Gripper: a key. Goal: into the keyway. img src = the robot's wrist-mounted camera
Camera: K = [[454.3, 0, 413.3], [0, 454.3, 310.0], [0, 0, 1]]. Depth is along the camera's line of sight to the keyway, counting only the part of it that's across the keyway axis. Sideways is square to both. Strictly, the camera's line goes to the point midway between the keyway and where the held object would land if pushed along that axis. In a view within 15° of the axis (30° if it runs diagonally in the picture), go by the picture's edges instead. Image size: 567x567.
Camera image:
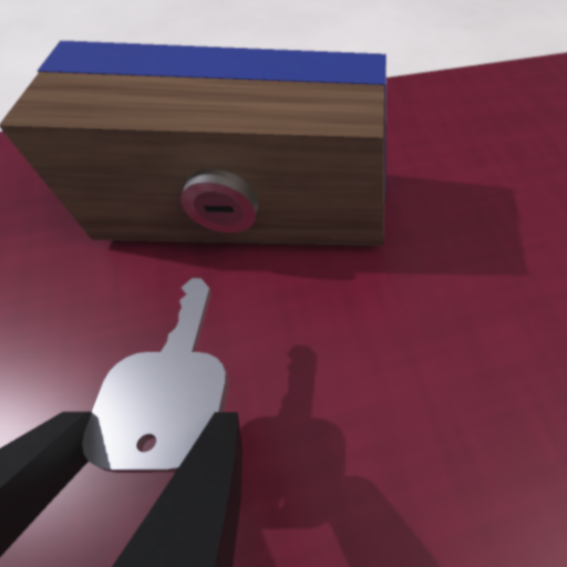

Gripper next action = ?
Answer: It's lined up and straight, so guide it straight in.
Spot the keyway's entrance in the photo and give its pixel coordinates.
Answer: (219, 209)
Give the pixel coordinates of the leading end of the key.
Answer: (197, 280)
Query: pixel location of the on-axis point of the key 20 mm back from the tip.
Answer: (178, 348)
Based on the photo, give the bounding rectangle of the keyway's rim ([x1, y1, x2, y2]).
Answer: [203, 205, 234, 212]
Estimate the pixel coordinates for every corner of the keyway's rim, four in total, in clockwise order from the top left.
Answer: (203, 205), (232, 206), (234, 212), (206, 211)
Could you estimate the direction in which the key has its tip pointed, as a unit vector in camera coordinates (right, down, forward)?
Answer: [-0.02, -0.84, 0.54]
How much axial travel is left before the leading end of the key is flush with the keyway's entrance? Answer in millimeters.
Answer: 26.2 mm
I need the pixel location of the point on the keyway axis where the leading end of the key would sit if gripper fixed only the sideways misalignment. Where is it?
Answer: (197, 280)
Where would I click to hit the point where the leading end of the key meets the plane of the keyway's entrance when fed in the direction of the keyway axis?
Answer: (219, 209)
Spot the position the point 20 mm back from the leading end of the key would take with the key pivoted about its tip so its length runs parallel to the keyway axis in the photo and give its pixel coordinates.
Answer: (178, 348)
